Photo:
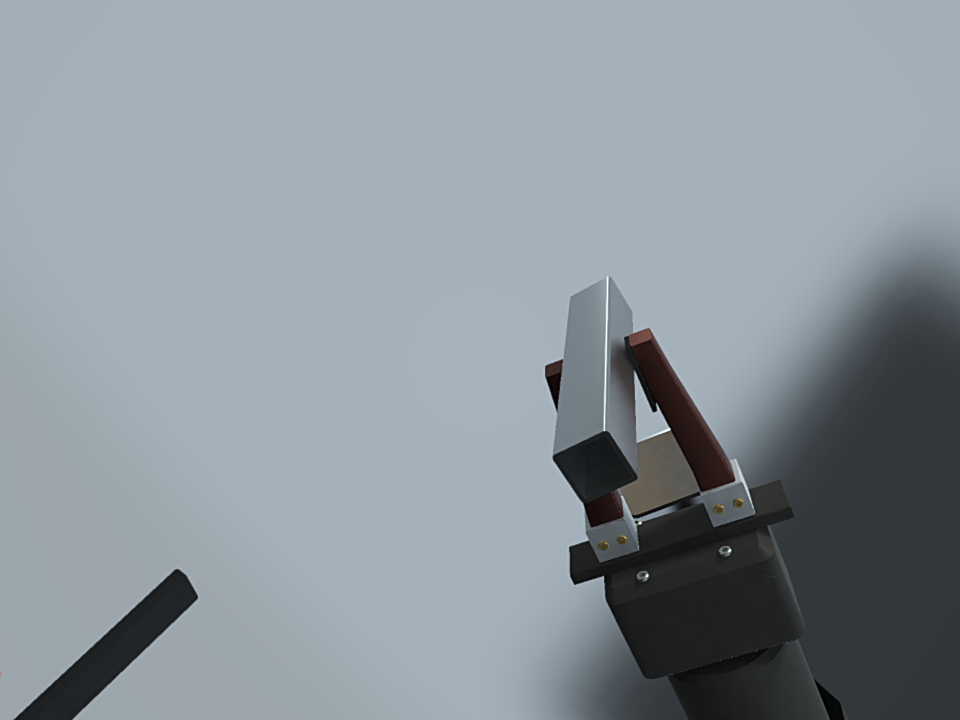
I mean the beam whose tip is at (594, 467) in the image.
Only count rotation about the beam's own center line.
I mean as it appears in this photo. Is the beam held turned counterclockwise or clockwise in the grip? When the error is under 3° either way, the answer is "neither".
Counterclockwise
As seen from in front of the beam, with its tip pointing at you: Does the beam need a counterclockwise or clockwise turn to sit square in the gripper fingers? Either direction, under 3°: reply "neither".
Clockwise
